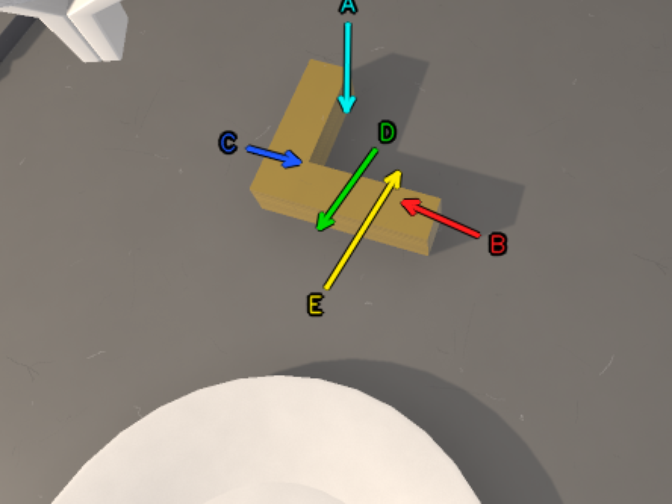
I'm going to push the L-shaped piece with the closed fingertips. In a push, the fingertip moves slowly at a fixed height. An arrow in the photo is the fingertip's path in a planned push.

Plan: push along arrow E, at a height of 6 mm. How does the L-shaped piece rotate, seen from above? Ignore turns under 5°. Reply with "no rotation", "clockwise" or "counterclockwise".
counterclockwise
